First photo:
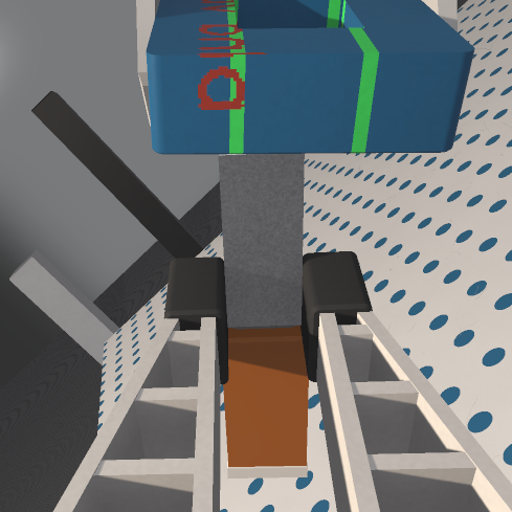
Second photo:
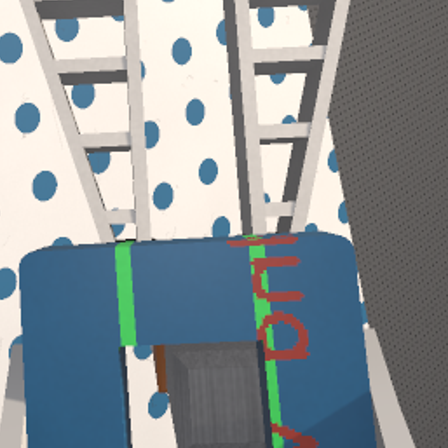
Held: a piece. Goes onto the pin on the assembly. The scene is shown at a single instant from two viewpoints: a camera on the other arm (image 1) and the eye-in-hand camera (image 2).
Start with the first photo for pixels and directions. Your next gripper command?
Swing the piece's rear end 3.4 degrees left and 3.6 degrees away from the camera, pivoting on its leading end. Shift the piece 4 mm left and 2 mm away from the camera. Then push it straight on.

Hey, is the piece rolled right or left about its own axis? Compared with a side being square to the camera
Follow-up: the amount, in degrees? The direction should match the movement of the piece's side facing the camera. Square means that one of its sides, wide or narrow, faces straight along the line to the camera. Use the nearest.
6.7 degrees right

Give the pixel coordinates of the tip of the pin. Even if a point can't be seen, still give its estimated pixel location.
(259, 127)

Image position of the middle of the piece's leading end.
(288, 100)

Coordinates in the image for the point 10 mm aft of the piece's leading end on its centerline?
(293, 26)

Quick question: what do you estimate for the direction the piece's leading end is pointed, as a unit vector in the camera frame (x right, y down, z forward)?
[0.02, 0.81, 0.58]

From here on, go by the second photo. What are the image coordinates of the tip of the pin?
(226, 405)

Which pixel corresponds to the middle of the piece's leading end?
(194, 396)

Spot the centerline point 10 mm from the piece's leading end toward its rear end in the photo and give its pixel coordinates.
(195, 415)

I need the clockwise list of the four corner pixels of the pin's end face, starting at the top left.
(188, 369), (260, 367), (265, 441), (192, 443)

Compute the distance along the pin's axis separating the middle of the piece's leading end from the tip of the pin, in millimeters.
4

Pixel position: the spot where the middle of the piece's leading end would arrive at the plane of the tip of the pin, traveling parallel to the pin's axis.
(191, 386)

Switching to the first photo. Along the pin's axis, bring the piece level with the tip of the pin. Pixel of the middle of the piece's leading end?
(288, 131)
